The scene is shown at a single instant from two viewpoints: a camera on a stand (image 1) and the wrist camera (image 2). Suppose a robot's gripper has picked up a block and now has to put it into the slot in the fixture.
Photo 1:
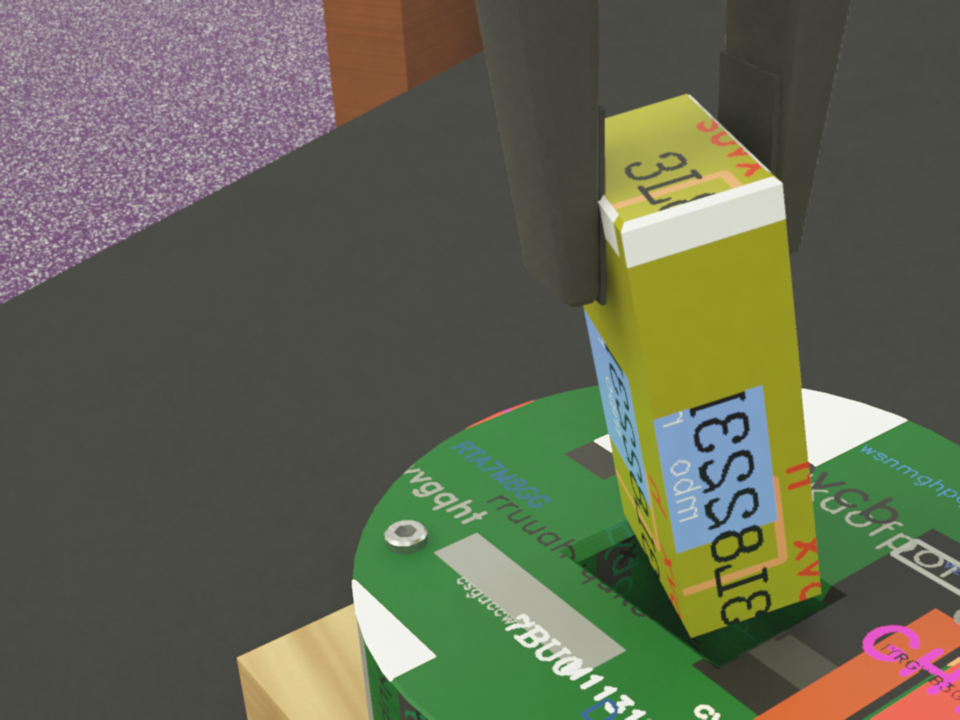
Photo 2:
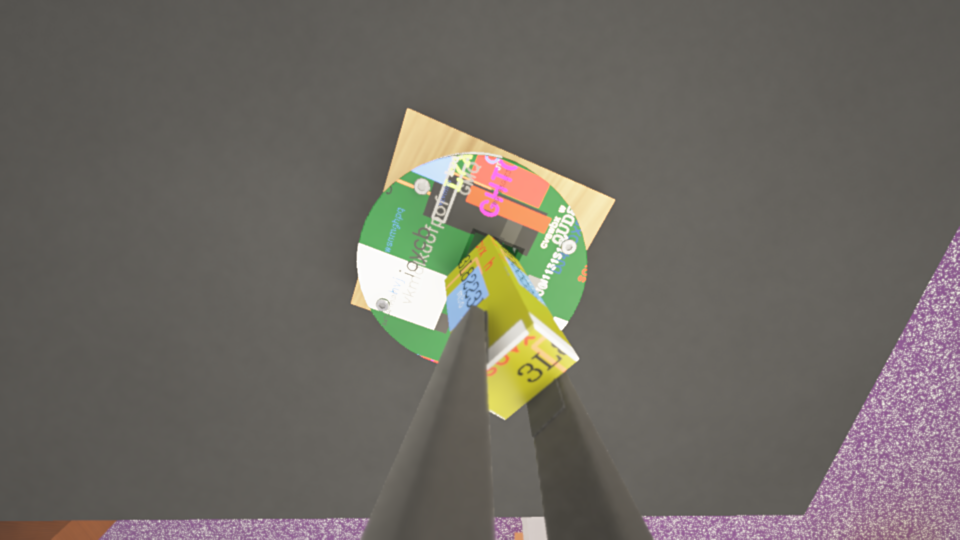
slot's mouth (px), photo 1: [698, 572]
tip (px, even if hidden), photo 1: [717, 555]
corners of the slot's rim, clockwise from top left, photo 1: [577, 551], [681, 501], [827, 594], [718, 655]
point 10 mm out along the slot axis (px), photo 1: [700, 516]
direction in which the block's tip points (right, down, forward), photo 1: [0.20, 0.81, 0.55]
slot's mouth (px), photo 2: [484, 271]
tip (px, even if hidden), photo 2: [481, 269]
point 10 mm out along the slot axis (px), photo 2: [484, 280]
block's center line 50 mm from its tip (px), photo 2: [505, 338]
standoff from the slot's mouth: 2.9 mm
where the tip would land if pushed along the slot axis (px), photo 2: [481, 267]
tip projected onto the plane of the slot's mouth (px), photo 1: [717, 571]
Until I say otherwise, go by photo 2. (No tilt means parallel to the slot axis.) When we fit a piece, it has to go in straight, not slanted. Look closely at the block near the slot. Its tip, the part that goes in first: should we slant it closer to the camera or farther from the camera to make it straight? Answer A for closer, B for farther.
B
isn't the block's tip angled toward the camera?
yes
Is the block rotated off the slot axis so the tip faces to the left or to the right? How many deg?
left, 10°
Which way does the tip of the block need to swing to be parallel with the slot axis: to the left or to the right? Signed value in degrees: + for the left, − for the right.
-10
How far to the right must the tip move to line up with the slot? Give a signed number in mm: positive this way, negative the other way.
1.6
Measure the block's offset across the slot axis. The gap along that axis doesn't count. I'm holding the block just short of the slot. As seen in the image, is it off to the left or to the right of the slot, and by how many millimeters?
To the left, 1.6 mm
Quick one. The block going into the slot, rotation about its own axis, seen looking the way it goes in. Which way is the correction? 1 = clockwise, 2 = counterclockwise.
2
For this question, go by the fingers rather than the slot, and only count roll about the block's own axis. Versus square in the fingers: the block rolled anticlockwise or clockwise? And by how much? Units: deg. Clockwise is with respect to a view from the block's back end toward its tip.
clockwise, 9°
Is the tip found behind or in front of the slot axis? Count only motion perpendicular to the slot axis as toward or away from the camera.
in front
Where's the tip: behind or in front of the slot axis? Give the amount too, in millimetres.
in front, 2.3 mm
